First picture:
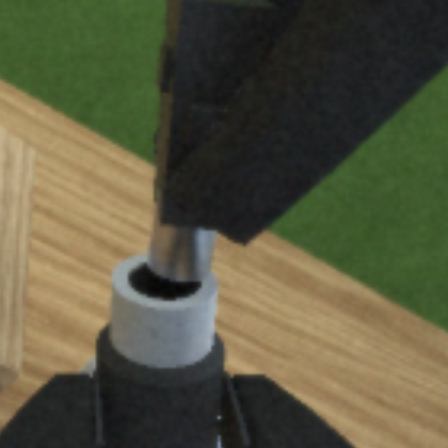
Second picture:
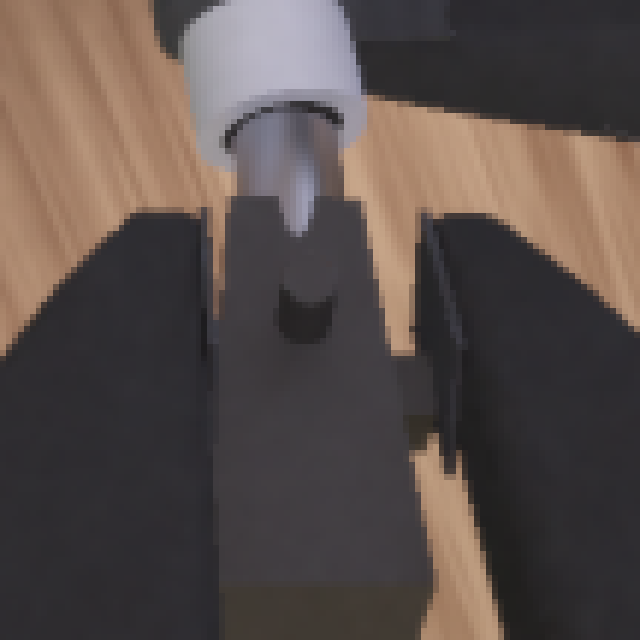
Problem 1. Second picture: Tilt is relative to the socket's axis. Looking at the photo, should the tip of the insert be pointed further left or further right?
It should be pointed further left.

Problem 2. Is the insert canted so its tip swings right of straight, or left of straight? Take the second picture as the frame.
Right

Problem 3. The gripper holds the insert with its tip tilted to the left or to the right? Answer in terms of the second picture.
The tip is tilted to the right.

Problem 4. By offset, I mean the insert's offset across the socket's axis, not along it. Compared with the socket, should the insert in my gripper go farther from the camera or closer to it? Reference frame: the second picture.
It should go farther from the camera.

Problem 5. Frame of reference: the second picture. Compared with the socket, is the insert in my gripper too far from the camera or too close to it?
It's too close to the camera.

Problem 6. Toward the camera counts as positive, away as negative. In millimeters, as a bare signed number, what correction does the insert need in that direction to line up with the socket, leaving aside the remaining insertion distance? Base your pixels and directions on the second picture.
-1.5

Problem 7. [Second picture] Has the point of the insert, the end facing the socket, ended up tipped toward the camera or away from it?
Away from it

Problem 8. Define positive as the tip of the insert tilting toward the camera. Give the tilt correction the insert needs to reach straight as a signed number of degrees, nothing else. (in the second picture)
7
